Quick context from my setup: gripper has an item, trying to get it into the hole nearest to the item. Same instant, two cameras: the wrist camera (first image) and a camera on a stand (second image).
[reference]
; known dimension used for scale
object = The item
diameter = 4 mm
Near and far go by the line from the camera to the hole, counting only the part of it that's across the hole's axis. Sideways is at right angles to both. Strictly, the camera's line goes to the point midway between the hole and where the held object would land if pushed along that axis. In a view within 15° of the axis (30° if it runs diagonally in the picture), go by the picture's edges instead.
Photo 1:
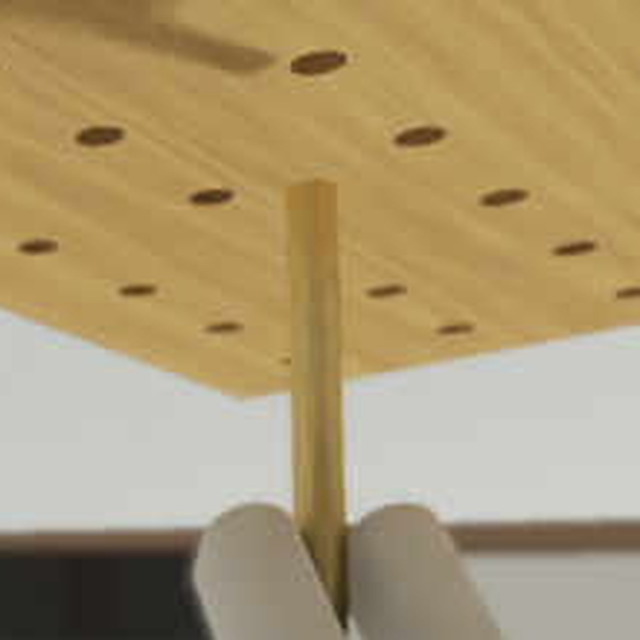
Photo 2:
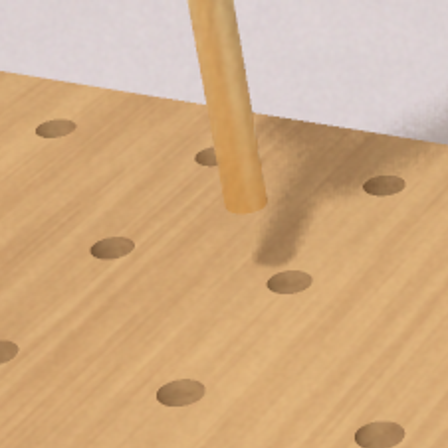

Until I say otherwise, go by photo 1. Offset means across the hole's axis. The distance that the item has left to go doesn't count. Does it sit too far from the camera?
Yes.
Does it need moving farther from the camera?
No.
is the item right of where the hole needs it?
no
